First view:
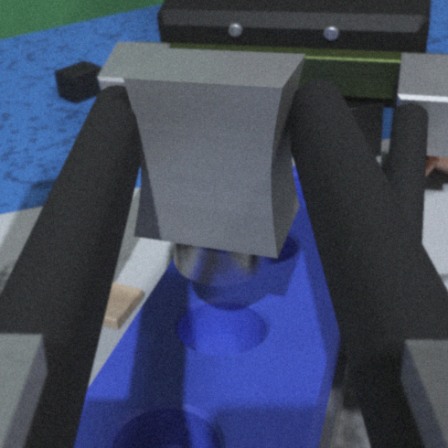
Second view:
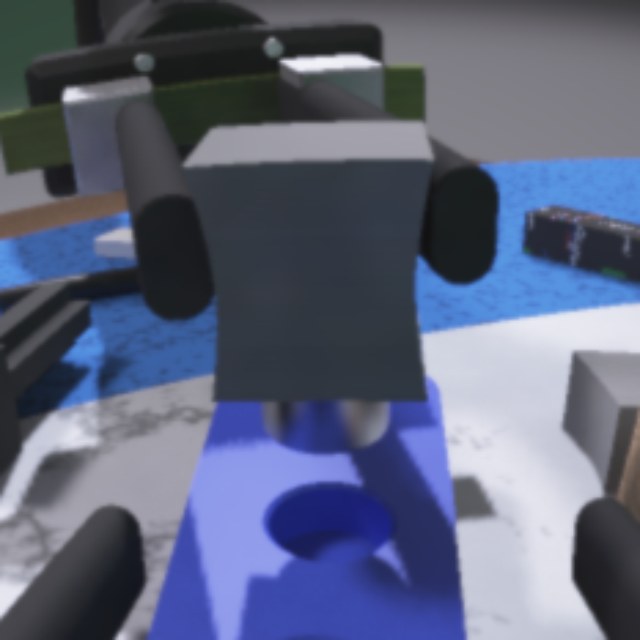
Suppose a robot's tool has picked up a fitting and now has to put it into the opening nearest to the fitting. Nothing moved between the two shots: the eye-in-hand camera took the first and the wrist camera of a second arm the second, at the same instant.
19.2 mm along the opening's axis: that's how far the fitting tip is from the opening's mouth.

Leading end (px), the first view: [219, 262]
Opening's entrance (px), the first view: [221, 324]
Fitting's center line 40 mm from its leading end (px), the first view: [217, 101]
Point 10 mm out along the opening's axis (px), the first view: [219, 290]
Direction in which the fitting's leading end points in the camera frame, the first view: [0.06, 0.91, 0.40]
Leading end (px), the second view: [326, 421]
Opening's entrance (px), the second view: [329, 519]
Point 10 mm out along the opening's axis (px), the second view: [330, 473]
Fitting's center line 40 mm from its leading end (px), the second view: [314, 190]
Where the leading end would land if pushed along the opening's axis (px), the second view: [326, 513]
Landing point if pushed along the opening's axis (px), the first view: [222, 329]
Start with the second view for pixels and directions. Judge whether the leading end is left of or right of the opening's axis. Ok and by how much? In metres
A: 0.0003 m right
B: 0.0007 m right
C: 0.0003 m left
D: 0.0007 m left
D
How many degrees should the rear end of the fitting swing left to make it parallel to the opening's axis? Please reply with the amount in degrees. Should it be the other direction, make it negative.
-2
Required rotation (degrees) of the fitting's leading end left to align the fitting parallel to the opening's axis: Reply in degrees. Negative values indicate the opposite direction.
+2
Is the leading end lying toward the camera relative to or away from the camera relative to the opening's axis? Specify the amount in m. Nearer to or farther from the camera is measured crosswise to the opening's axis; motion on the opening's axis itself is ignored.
Away, 0.0018 m
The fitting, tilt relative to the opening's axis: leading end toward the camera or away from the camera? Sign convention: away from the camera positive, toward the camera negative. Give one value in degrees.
+1
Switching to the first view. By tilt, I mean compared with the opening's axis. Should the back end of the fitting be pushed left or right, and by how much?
Left, 2°
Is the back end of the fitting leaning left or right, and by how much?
Right, 2°
